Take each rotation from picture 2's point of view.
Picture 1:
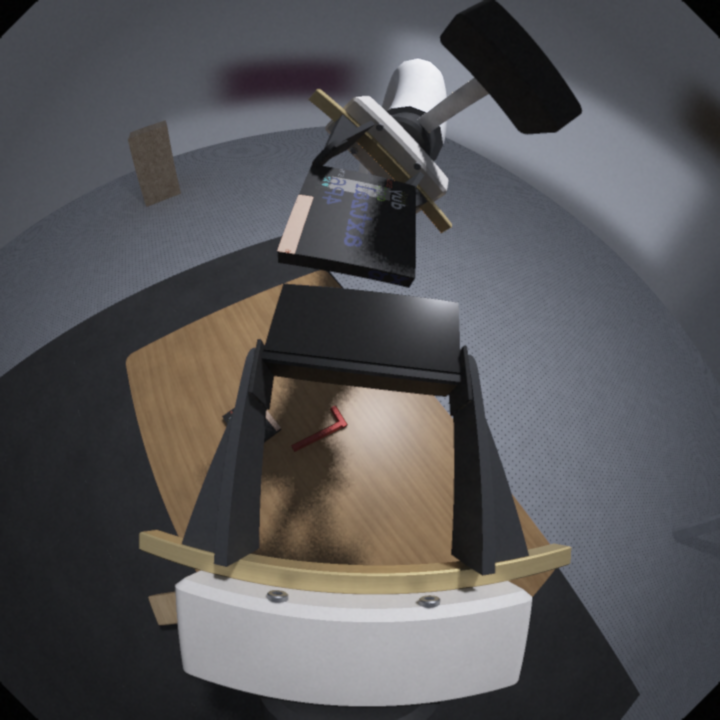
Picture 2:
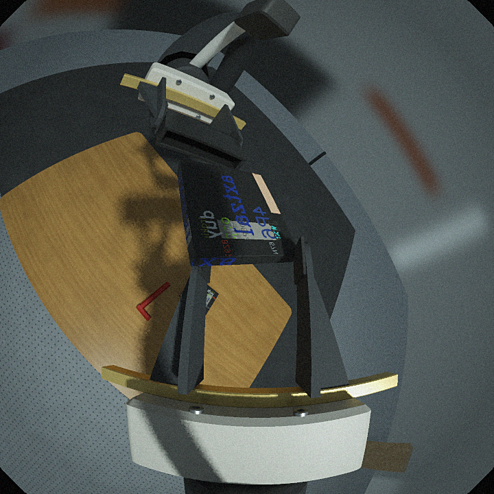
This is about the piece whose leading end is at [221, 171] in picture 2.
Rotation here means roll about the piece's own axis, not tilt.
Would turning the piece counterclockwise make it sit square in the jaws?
Yes
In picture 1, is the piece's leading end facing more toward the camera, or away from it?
Toward
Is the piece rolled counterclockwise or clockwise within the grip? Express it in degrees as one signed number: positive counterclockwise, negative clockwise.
-29
